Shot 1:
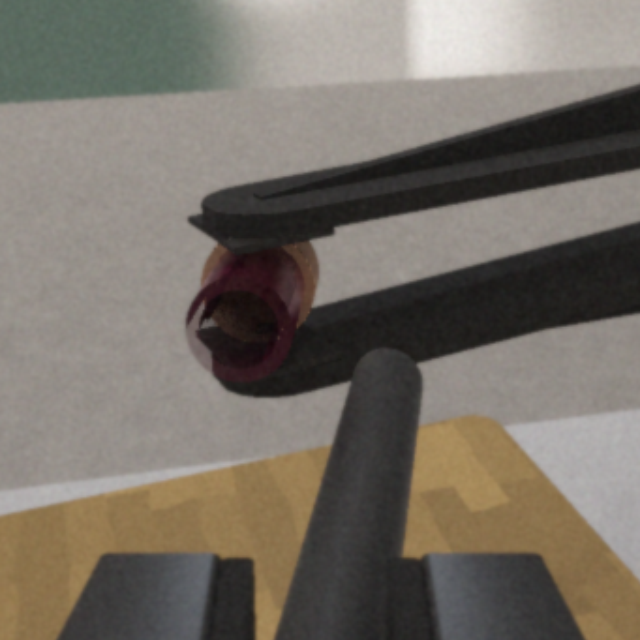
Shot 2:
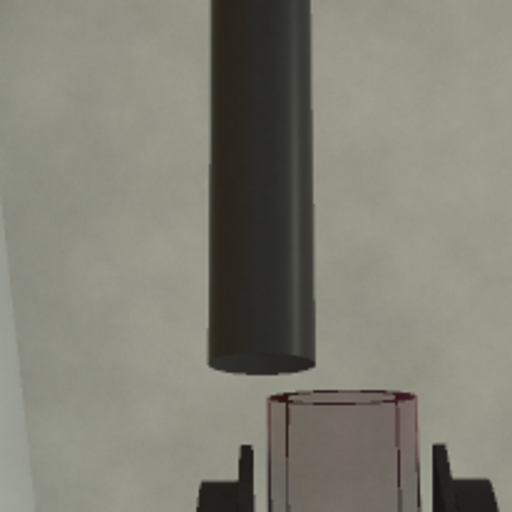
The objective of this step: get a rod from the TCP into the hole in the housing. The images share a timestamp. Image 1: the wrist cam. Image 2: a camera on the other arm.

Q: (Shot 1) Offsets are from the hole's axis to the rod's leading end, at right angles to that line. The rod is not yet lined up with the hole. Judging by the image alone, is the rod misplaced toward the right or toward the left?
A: Toward the right
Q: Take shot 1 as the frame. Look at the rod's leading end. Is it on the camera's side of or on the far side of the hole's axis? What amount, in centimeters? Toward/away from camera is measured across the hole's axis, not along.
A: Far side, 0.18 cm
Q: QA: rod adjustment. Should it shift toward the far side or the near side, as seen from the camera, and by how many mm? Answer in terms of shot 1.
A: Near side, 1.8 mm
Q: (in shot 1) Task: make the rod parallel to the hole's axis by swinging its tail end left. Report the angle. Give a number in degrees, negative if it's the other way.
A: -5
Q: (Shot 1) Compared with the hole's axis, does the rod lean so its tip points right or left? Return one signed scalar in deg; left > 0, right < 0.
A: -5
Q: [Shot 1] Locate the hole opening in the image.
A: [238, 329]
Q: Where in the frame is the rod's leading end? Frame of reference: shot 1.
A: [387, 382]
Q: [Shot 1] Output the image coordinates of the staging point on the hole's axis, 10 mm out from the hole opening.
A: [224, 362]
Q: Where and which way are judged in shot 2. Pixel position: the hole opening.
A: [341, 397]
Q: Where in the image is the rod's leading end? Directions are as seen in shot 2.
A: [261, 364]
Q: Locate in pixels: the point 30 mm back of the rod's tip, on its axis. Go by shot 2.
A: [260, 41]
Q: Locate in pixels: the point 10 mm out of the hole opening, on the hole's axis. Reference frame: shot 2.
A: [339, 295]
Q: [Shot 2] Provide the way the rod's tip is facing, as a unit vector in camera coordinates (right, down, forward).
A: [-0.01, 0.95, -0.32]
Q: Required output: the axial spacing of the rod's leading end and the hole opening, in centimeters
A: 0.10 cm
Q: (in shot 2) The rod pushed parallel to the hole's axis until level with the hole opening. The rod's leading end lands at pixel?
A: [261, 376]
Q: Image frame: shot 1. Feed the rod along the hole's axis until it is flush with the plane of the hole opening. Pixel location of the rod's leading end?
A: [388, 379]
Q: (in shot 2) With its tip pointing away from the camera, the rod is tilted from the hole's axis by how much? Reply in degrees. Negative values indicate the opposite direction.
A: -5
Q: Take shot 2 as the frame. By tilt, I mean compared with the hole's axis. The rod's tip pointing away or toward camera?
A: toward
